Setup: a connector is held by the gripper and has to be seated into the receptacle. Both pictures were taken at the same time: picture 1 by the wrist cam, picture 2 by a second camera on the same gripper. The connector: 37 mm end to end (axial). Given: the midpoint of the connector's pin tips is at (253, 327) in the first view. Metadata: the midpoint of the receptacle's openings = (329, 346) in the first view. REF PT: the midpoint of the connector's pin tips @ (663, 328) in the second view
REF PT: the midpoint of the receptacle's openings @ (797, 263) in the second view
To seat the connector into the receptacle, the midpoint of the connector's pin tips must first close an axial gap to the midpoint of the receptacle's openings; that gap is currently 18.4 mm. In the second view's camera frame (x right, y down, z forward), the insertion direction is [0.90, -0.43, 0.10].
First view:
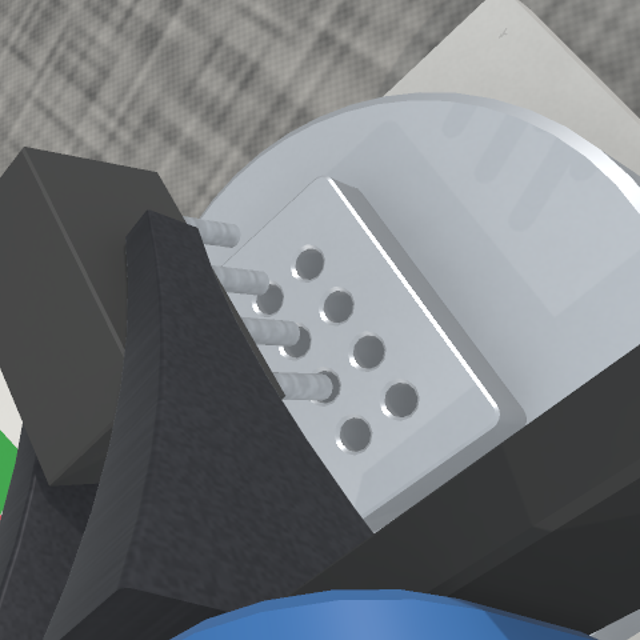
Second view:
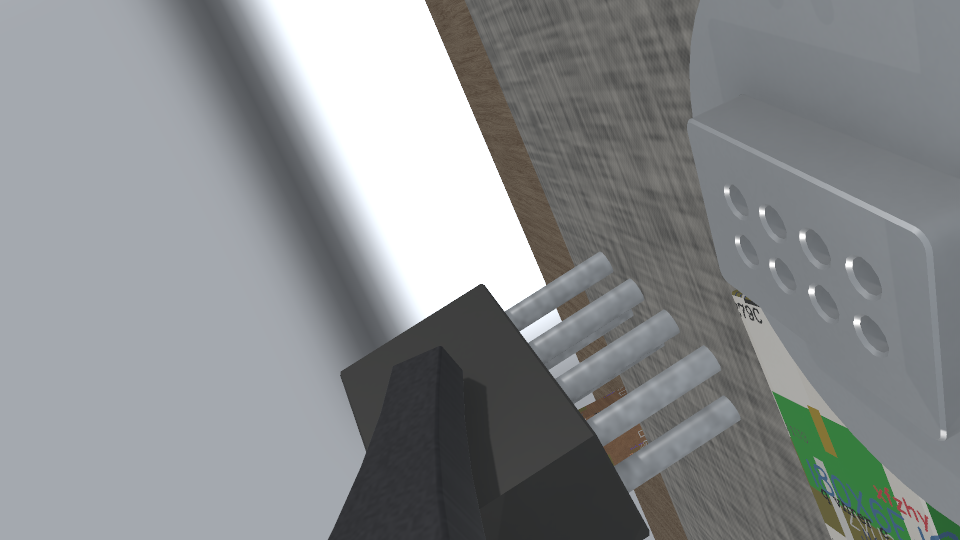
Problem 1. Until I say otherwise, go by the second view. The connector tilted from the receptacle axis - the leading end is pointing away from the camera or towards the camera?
towards

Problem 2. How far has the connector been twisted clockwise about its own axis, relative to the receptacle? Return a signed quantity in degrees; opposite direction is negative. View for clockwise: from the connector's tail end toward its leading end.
2

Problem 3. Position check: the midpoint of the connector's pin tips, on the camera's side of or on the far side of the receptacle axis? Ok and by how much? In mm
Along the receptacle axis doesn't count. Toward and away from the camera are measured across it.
far side, 0.1 mm

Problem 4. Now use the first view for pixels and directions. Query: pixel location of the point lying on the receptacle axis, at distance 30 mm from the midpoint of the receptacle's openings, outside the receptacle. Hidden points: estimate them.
(198, 315)

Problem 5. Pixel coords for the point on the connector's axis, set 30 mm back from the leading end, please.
(79, 314)

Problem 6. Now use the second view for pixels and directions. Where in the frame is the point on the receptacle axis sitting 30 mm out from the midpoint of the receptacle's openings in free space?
(578, 373)

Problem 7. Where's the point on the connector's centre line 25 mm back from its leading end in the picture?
(485, 442)

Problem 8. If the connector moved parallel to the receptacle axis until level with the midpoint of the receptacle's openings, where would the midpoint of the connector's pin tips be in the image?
(796, 262)

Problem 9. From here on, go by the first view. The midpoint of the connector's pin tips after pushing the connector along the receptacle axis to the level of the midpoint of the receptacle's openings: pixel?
(329, 345)

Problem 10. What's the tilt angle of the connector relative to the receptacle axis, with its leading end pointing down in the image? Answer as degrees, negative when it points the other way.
-6
